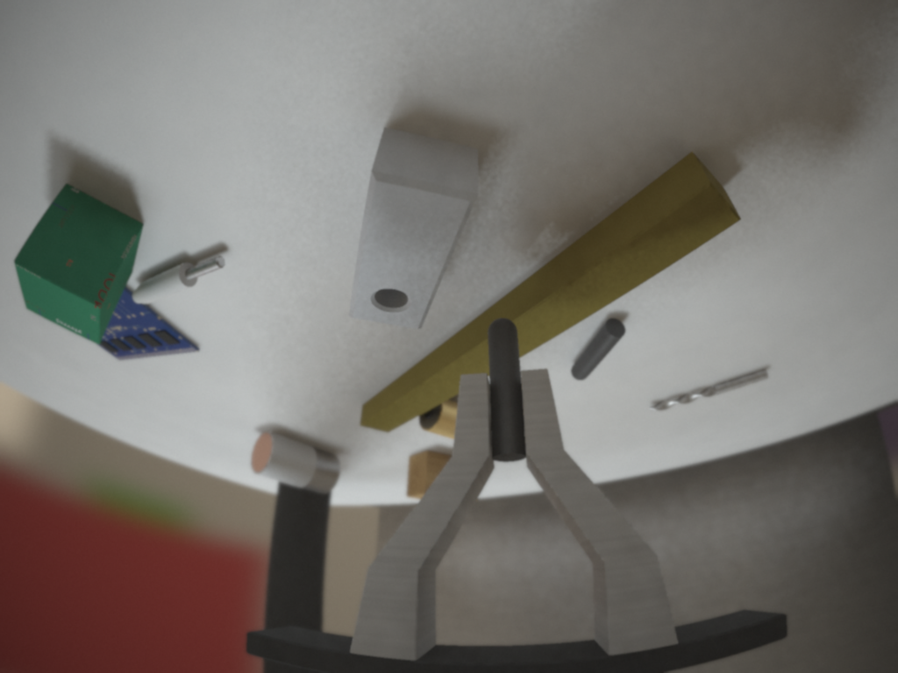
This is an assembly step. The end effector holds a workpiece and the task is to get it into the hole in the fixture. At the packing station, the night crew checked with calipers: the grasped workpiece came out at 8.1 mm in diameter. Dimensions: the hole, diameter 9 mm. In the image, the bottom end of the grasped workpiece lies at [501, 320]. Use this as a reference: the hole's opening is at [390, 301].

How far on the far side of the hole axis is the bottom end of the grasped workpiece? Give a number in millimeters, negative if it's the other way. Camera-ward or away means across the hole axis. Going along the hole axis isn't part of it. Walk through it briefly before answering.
Tip at [501, 320], hole at [390, 301]
Gap along the axis ≈ 0.2 mm
Pushed straight in, it lands at [501, 320]
Its miss has a component of 13.9 px farther from the camera
Scale that way ≈ 2.11 px/mm
Offset = 13.9 / 2.11 = 6.6 mm
Answer: 6.6
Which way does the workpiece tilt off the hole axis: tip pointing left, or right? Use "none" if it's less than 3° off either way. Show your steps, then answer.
Tip at [501, 320]
30 mm back along its center line: [507, 424]
If it were straight, that would be at [504, 424]
The difference has a component of 3.1 px right
At about 4.06 px/mm, that's 3.1 / 4.06 = 0.8 mm
Its back end leans asin(0.8 / 30) = 2° that way, so its tip points left
Answer: none
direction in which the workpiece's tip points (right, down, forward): [0.00, -0.85, 0.52]
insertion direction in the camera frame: [0.03, -0.85, 0.53]
